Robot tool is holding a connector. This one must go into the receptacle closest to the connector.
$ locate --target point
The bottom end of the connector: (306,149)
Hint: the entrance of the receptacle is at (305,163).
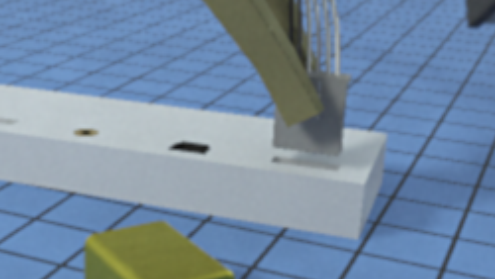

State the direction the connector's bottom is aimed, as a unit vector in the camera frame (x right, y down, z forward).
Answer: [-0.01, 0.94, 0.34]
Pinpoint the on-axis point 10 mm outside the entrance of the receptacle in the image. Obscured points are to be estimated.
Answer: (308,133)
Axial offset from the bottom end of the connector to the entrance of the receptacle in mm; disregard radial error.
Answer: 5 mm
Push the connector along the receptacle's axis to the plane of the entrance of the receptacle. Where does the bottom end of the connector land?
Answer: (305,163)
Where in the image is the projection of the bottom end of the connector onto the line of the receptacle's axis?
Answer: (306,149)
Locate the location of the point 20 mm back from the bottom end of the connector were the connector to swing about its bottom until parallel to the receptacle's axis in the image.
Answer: (311,88)
